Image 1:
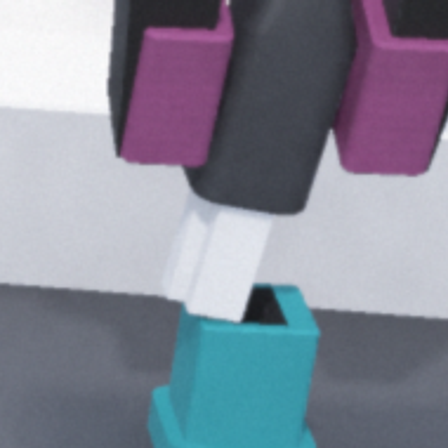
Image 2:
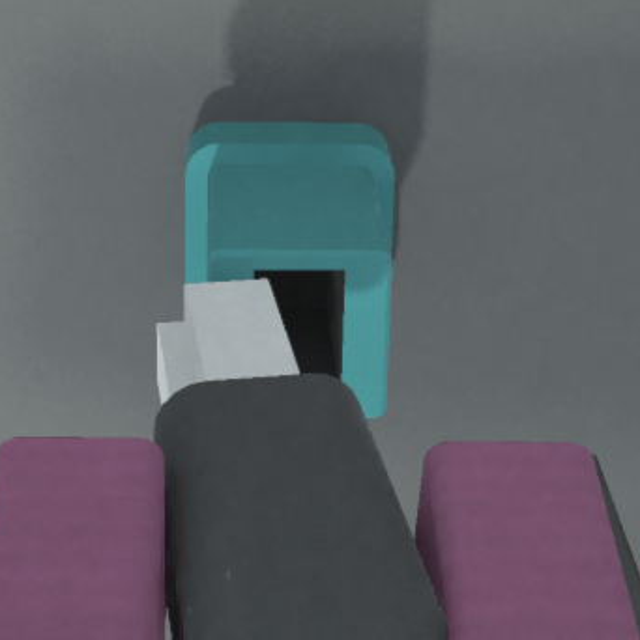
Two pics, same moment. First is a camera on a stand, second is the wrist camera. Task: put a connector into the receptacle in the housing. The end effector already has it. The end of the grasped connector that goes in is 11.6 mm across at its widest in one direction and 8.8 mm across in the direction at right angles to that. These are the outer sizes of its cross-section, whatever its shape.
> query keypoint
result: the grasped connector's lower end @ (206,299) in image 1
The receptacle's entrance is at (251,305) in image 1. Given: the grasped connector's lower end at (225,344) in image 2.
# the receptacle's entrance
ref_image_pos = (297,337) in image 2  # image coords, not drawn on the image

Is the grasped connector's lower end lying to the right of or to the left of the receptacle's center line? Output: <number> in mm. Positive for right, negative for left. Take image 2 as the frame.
-6
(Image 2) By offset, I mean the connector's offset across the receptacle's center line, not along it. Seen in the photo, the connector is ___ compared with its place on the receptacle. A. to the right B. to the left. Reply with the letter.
B
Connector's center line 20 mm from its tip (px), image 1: (252,152)
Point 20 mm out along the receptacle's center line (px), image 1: (276,155)
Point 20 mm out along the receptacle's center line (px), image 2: (313,500)
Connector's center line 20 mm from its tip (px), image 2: (268,509)
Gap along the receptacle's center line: 1 mm
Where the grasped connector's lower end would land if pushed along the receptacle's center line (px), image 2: (225,340)
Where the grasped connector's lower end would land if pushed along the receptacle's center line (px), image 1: (205,303)
